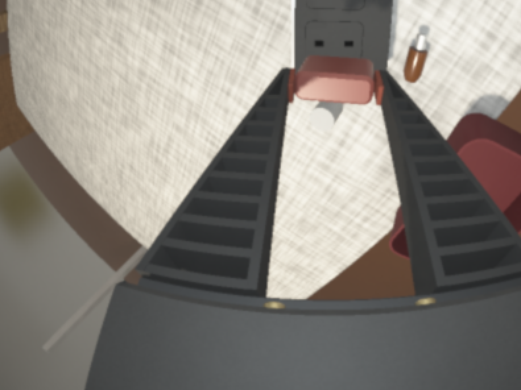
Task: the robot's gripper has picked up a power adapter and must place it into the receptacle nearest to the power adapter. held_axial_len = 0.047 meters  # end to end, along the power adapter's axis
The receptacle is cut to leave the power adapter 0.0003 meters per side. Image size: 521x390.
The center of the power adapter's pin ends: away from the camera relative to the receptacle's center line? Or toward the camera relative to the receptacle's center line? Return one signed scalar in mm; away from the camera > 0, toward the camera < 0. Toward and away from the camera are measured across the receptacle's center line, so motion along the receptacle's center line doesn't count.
-1.9

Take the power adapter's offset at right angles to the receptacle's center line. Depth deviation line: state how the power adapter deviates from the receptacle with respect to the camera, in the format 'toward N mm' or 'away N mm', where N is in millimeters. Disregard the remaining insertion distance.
toward 1.9 mm

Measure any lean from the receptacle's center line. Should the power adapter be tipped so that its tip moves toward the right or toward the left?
Its tip should move toward the left.

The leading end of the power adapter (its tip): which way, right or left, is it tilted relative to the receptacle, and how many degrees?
Right, 10°

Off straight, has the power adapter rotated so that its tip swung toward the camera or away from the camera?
Away from the camera
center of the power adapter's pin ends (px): (341, 59)
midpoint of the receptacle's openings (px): (334, 43)
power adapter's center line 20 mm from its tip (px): (338, 70)
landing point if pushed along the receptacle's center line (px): (334, 40)
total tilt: 11 deg
